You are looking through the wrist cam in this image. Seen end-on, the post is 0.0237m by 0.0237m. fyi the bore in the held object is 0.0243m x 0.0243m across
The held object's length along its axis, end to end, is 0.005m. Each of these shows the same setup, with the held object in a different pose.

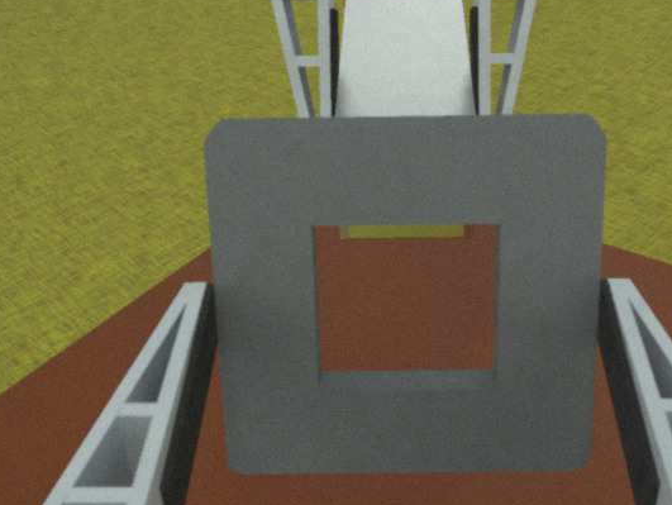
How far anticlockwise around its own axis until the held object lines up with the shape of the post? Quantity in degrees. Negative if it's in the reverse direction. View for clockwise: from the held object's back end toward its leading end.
0

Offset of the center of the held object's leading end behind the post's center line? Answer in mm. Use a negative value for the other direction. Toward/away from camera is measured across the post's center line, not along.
-8.7

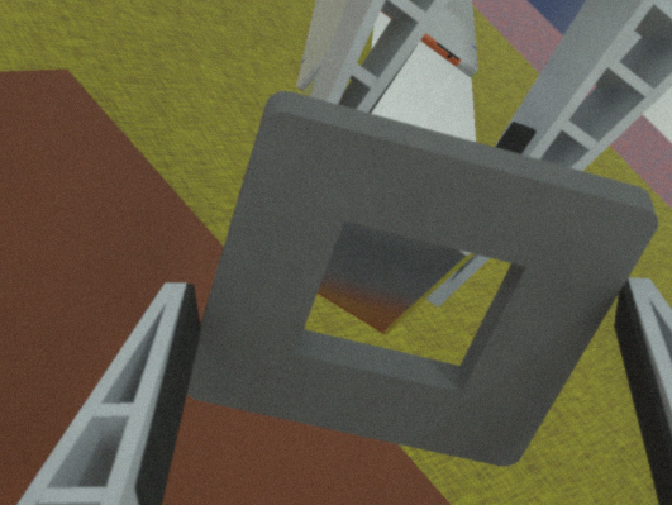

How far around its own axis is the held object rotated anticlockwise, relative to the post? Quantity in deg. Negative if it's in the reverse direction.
21

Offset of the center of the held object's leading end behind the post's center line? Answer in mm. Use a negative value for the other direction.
-6.7

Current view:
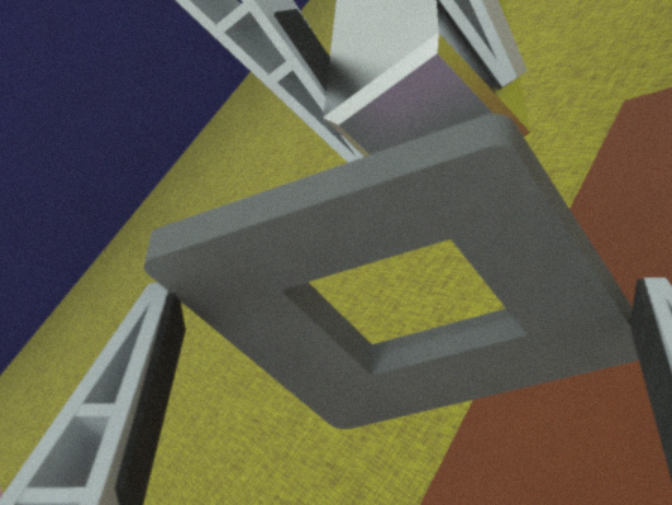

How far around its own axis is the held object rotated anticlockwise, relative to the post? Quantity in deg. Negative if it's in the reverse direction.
-12

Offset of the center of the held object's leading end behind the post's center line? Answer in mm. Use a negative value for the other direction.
4.2

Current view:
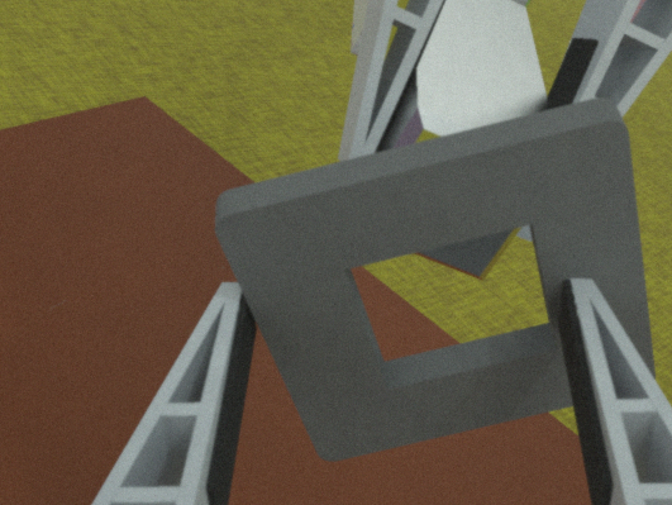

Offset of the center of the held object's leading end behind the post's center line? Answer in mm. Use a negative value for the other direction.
3.3

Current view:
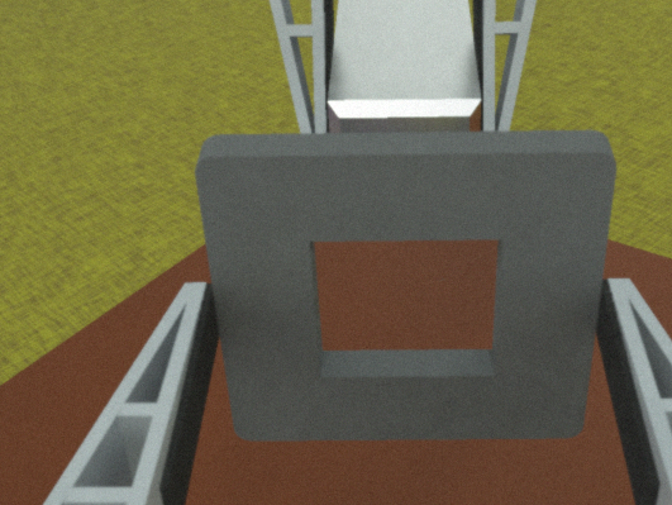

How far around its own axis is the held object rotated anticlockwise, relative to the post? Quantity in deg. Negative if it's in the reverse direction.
0

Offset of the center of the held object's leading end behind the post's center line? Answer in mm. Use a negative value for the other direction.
0.0

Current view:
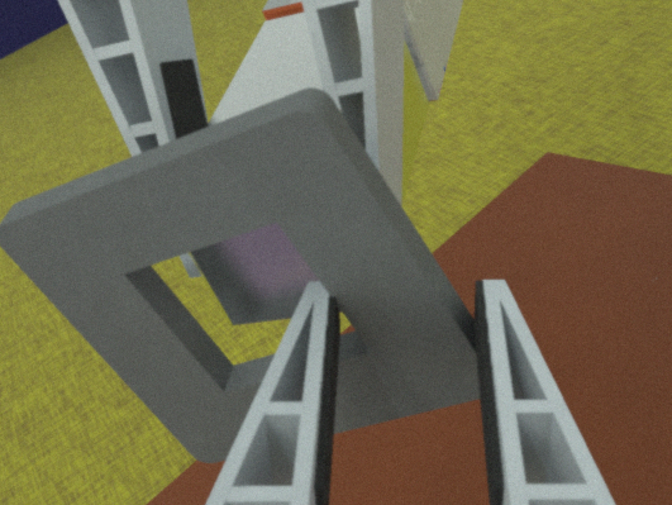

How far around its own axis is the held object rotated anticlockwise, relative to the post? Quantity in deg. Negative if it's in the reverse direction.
9

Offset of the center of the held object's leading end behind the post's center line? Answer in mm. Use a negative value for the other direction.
-0.2

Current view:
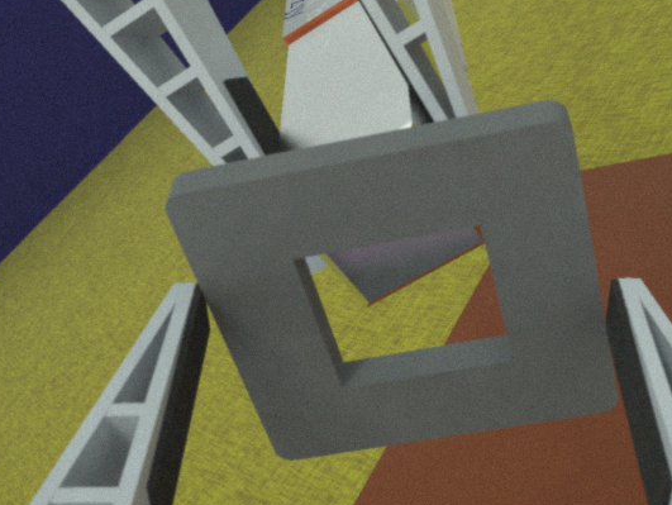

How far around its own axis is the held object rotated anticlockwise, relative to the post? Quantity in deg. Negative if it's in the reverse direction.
-20

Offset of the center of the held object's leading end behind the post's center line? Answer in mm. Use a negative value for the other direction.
3.0

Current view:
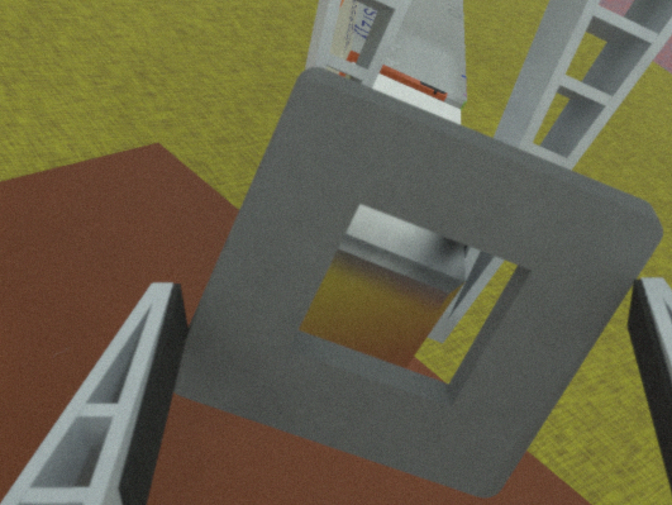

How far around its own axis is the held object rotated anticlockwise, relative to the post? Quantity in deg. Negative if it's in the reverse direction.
2

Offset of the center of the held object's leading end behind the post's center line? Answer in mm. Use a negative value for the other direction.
-17.6
